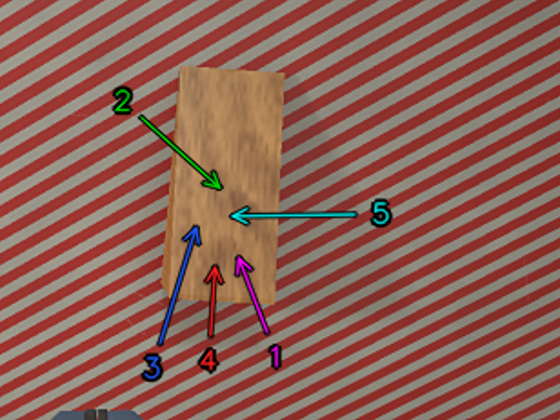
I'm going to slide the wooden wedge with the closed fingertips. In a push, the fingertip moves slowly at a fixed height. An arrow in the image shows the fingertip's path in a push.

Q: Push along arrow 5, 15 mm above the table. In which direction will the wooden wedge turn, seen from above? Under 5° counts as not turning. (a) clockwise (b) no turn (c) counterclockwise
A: b
